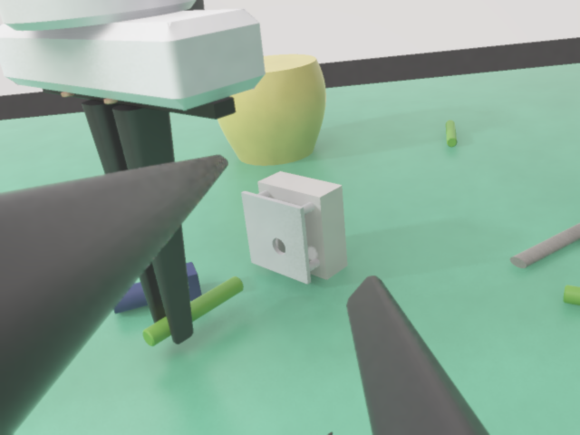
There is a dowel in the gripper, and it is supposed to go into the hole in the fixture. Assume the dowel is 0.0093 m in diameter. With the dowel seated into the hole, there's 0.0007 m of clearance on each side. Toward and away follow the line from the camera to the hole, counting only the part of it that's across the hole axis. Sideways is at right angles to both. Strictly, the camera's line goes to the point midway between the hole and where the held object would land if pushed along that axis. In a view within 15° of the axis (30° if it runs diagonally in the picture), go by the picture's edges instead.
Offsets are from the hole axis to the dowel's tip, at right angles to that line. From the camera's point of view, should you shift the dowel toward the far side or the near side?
The near side
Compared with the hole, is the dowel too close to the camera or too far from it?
Too far
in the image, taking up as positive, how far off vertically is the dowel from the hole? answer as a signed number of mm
-6.2 mm
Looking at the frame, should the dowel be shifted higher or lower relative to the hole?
Higher
